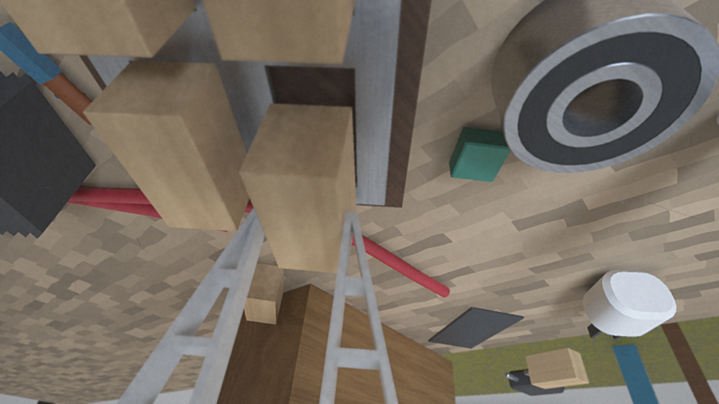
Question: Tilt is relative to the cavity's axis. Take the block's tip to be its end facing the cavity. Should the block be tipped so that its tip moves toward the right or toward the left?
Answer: Its tip should move toward the left.

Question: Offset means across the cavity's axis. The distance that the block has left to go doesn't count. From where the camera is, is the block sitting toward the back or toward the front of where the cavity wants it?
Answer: back

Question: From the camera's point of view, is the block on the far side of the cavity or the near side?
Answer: The far side

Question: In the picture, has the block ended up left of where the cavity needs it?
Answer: No

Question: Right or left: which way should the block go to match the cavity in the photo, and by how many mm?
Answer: Left, 1.9 mm
